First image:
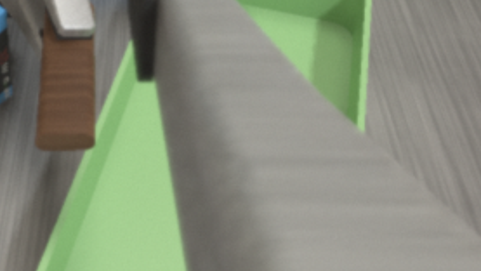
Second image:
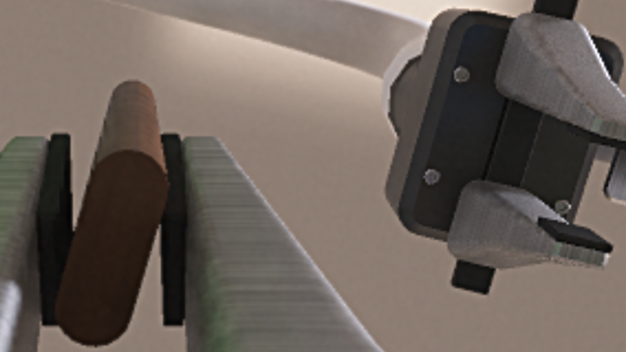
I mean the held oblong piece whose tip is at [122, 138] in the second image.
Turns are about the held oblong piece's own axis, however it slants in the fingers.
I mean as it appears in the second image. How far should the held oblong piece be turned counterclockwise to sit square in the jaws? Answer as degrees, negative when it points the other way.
+16
